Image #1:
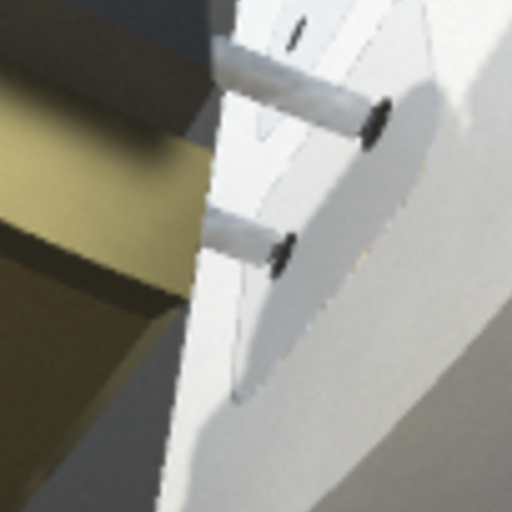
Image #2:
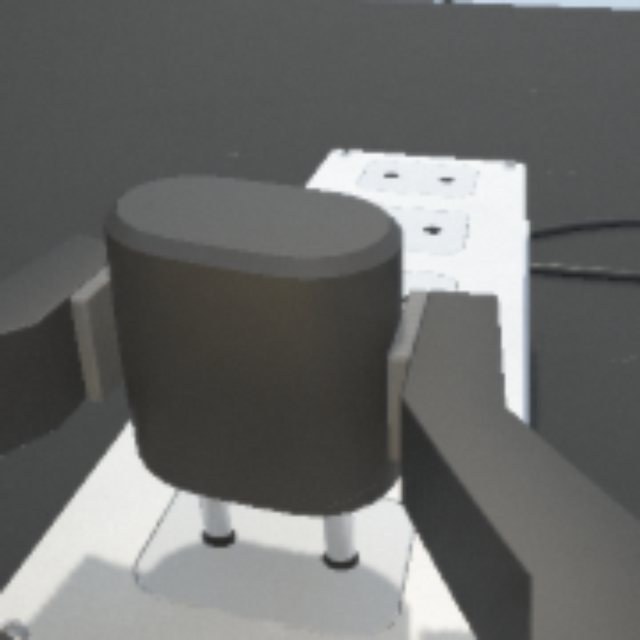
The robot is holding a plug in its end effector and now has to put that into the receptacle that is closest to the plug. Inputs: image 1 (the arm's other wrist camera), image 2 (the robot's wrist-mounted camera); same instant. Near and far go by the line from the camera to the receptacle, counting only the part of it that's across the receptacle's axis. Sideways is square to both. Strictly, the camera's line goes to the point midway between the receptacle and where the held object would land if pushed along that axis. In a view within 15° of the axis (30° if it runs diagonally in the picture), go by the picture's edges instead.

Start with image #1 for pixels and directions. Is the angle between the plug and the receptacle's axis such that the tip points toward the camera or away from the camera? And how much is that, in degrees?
0°
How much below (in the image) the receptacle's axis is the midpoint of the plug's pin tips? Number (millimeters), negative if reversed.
0.0
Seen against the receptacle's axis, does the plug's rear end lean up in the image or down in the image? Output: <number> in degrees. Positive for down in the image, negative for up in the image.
0
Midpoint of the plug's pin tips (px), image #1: [316, 188]
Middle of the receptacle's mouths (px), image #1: [327, 193]
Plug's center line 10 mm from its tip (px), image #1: [218, 150]
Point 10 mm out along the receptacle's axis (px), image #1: [230, 155]
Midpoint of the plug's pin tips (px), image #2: [278, 542]
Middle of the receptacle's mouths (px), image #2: [278, 547]
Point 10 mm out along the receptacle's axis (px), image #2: [273, 503]
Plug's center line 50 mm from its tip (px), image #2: [252, 262]
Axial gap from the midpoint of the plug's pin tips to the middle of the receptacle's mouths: 1.2 mm
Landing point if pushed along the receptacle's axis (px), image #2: [278, 547]
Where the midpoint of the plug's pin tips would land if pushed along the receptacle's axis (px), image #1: [327, 193]
